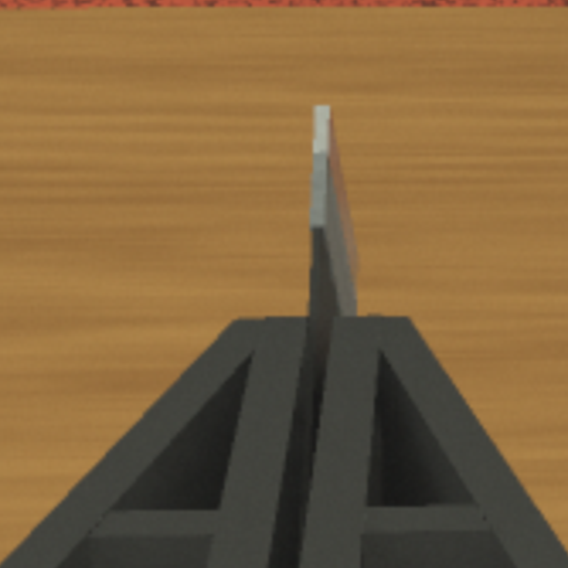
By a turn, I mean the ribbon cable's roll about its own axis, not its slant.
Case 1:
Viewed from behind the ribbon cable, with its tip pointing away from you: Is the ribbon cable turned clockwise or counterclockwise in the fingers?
Counterclockwise
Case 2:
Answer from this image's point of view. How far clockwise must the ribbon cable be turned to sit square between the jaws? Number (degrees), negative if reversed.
5
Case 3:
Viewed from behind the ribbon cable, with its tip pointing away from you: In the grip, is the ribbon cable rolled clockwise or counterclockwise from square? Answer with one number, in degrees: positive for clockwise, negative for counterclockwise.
-5
